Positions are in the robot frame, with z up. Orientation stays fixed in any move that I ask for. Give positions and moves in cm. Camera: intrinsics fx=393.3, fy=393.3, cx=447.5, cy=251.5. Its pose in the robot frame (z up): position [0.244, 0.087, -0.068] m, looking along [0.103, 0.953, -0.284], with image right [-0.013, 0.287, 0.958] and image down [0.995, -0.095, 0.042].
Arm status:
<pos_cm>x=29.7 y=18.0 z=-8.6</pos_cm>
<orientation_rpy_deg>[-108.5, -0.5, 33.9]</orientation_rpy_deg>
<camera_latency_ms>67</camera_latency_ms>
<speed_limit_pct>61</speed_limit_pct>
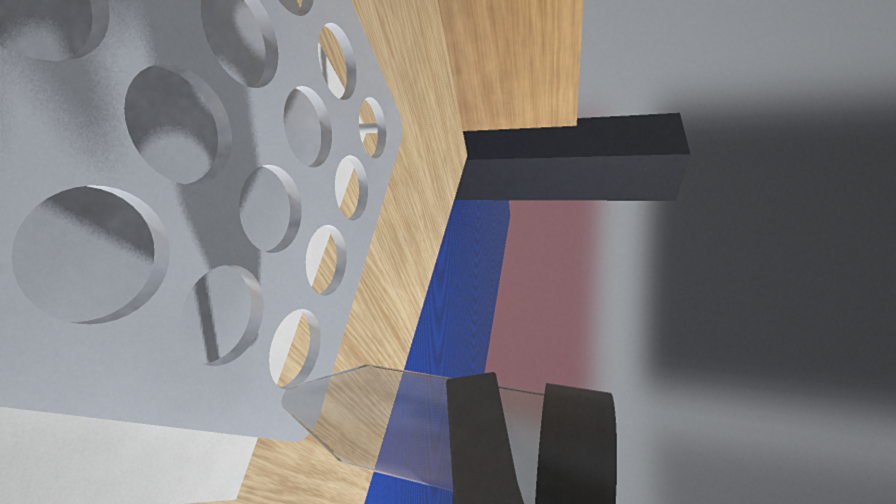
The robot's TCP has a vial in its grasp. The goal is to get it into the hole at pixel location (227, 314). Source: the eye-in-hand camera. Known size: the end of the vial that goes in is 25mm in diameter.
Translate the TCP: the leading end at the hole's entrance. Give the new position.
x=27.1 y=17.0 z=-9.7
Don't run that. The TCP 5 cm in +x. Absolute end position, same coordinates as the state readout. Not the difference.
x=34.7 y=18.0 z=-8.6
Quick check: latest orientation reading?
[-108.5, -0.5, 33.9]
